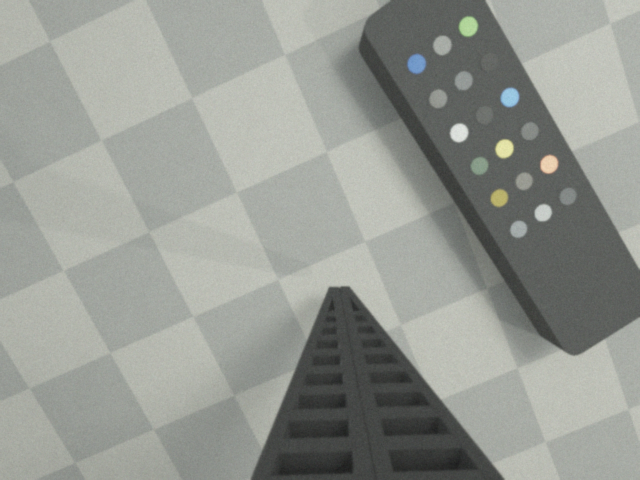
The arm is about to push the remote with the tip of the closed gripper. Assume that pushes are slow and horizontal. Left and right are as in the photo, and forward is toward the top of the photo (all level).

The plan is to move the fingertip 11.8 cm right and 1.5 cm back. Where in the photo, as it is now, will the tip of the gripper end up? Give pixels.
[595, 321]

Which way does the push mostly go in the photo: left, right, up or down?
right

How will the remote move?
It slides, and turns counterclockwise by about 15° (seen from above).
